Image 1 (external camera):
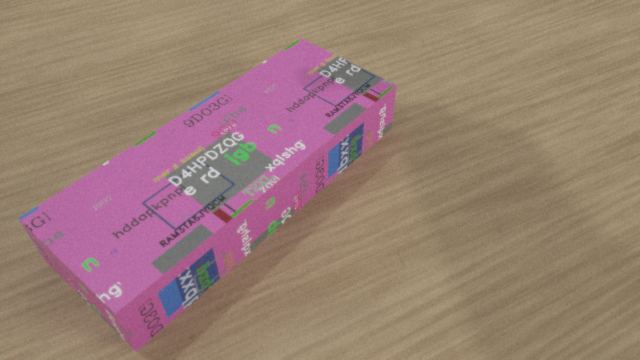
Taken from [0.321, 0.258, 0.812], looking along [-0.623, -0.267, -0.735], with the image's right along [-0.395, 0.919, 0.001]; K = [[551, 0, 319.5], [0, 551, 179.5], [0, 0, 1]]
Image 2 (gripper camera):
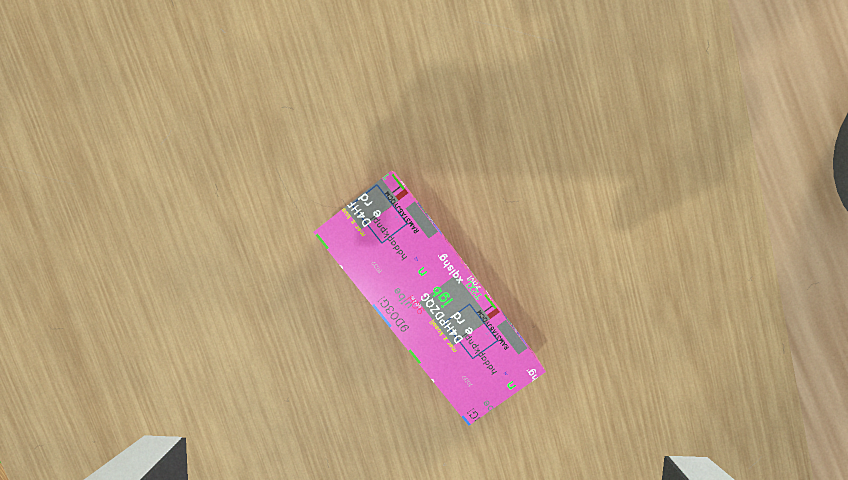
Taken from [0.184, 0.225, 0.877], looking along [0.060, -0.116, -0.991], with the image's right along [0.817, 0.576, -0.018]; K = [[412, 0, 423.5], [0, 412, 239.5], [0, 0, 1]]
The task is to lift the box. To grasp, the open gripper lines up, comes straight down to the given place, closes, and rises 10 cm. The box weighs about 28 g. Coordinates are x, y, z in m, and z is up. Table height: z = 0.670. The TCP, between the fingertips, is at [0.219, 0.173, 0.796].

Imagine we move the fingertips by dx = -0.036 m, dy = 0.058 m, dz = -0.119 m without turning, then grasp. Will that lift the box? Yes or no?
No

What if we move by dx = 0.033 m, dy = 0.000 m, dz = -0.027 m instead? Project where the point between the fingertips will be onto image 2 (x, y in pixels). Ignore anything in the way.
[518, 473]

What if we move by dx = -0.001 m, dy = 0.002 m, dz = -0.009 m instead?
[424, 443]
